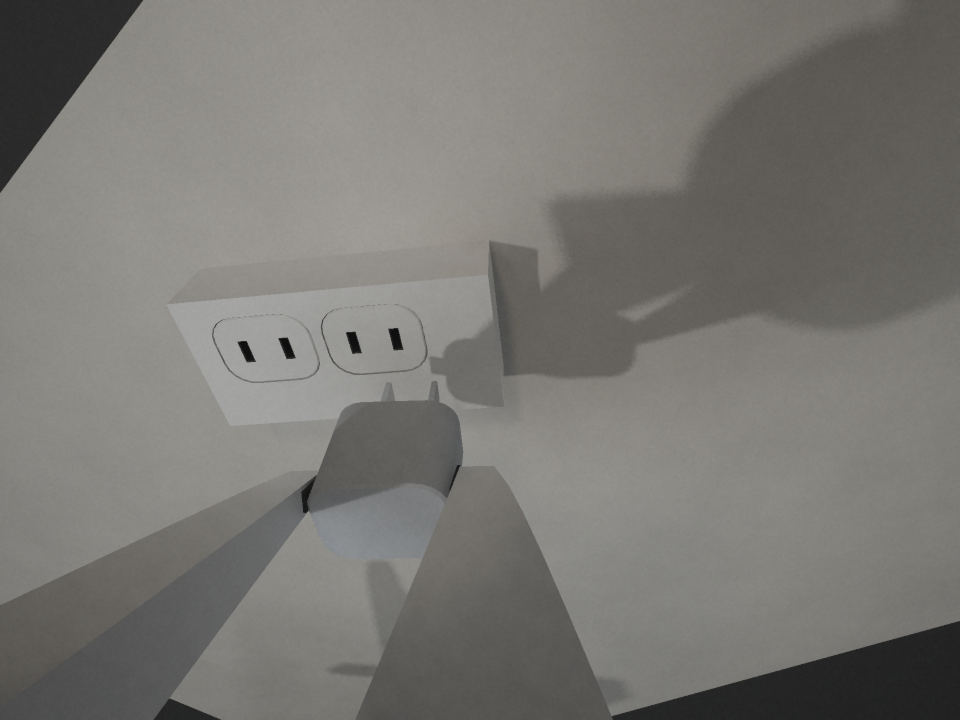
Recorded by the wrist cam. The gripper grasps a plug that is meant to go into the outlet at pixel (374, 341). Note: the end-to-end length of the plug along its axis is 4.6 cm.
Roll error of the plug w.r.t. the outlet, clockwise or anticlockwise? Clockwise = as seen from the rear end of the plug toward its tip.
clockwise
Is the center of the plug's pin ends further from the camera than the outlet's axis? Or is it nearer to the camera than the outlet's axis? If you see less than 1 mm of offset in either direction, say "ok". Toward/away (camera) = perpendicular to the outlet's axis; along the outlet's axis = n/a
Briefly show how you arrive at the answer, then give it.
Tip at (413, 390), outlet at (374, 341)
Gap along the axis ≈ 15.2 mm
Pushed straight in, it lands at (419, 358)
Its miss has a component of 5.2 px further from the camera
Scale that way ≈ 2.7 px/mm
Offset = 5.2 / 2.7 = 1.9 mm
=> further
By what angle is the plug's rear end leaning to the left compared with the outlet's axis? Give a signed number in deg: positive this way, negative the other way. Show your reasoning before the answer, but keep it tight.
Tip at (413, 390)
30 mm back along its center line: (395, 469)
If it were straight, that would be at (397, 470)
The difference has a component of 2.4 px to the left
At about 4.28 px/mm, that's 2.4 / 4.28 = 0.6 mm
Its rear end leans asin(0.6 / 30) = 1° that way, so its tip points to the right
=> 1
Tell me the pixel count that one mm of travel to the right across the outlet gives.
3.5
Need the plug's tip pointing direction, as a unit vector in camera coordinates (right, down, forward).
[0.04, -0.59, 0.81]
